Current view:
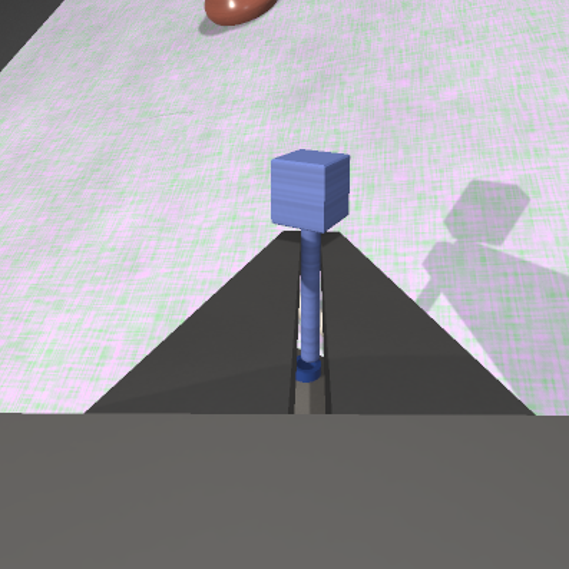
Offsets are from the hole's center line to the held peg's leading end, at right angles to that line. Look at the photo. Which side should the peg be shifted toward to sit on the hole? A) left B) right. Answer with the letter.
A
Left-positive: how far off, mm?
-1.3 mm
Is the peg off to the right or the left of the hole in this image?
The right
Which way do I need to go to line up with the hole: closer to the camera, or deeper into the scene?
Closer to the camera.
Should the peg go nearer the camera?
Yes
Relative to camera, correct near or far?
Near
